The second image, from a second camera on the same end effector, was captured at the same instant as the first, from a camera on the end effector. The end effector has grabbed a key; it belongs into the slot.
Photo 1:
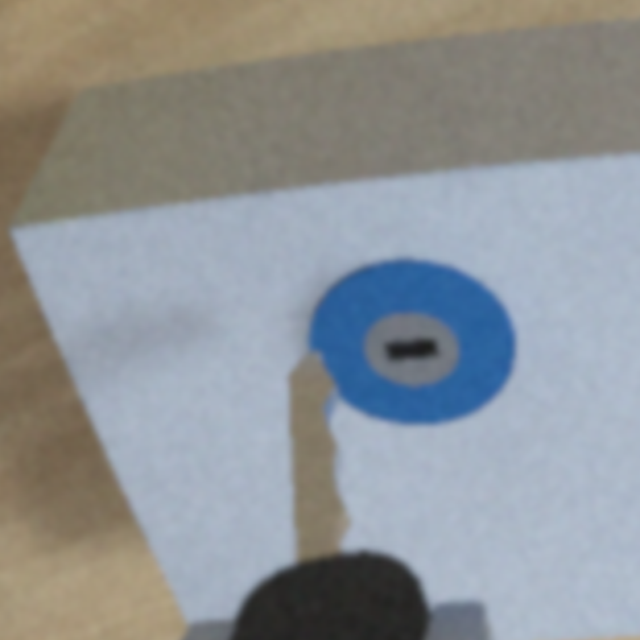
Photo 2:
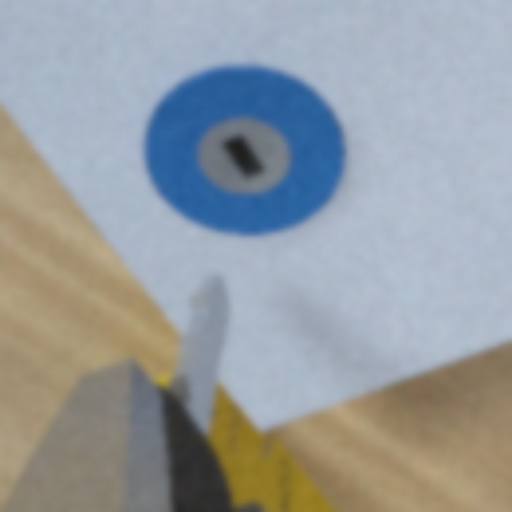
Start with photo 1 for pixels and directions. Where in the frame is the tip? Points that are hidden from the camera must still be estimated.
(314, 359)

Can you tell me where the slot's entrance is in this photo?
(411, 349)

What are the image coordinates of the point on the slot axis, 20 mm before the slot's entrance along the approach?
(395, 460)

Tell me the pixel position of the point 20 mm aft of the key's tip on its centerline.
(321, 483)

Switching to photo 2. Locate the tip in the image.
(213, 281)

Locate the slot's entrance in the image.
(243, 156)

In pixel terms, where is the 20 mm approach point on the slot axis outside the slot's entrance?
(232, 254)

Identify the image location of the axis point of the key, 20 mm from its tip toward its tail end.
(194, 368)

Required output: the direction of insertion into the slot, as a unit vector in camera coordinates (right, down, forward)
[-0.11, -0.70, 0.71]

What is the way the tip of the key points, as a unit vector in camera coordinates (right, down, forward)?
[-0.10, -0.56, 0.82]

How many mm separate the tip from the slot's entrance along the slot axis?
11.0 mm

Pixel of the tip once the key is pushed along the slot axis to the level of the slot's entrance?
(219, 229)

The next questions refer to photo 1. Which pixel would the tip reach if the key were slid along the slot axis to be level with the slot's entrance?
(327, 301)

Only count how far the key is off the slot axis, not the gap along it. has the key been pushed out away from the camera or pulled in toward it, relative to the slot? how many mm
pulled in toward the camera, 5.3 mm

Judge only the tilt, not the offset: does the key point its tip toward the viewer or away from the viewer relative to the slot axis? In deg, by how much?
0°

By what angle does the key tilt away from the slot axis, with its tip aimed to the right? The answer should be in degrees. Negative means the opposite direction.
-10

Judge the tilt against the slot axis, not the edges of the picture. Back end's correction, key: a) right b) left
b
